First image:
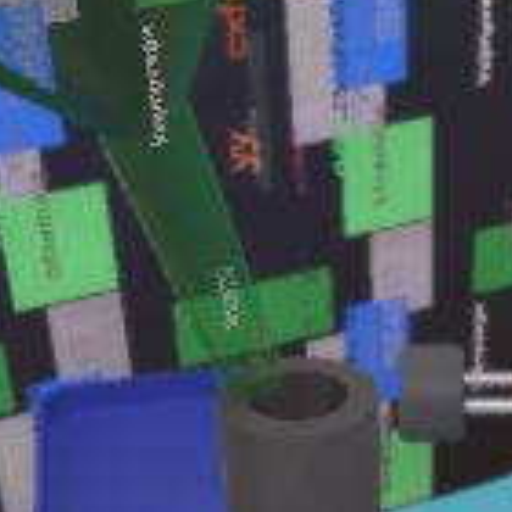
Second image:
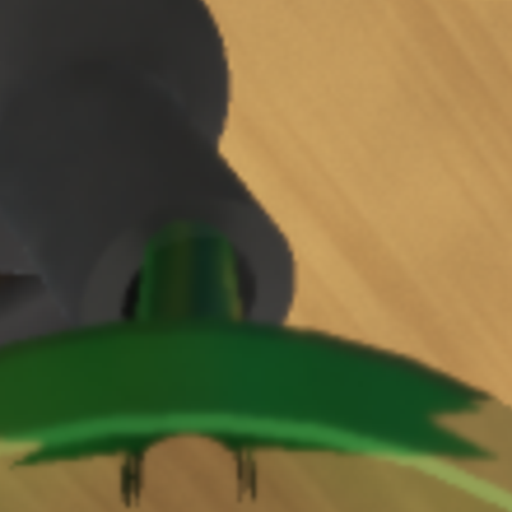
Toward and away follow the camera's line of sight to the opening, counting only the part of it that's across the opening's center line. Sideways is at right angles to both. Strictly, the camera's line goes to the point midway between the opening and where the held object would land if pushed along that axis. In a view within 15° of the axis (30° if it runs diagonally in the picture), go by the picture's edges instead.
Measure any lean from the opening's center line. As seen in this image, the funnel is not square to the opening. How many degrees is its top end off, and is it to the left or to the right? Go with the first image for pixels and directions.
13.0 degrees, to the left
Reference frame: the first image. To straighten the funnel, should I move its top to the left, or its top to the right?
Top to the right
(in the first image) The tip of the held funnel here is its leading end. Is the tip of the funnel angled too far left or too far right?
Too far right
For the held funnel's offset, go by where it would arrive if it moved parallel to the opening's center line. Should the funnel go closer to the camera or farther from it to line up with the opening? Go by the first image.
Closer
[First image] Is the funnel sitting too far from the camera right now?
Yes
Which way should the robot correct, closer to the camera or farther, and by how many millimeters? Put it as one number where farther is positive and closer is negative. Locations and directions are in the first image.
-0.9 mm
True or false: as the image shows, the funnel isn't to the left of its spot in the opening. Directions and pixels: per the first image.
False
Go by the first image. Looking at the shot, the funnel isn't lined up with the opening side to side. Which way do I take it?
Right
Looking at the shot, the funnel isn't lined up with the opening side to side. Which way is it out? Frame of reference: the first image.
Left
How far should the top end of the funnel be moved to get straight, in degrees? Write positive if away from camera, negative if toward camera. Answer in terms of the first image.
+16.8°
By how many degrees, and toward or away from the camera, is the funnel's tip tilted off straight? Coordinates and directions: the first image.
16.8 degrees, away from the camera.
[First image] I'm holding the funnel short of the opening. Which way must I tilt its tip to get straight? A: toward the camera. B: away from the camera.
A
